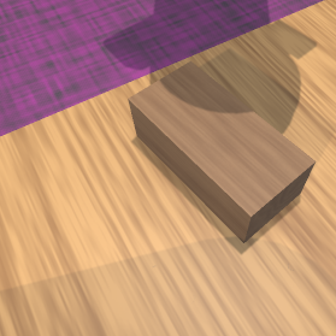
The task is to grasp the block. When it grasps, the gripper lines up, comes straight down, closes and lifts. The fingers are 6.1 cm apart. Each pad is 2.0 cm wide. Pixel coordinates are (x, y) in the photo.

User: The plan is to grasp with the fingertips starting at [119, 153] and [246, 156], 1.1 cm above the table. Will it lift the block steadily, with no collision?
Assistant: No
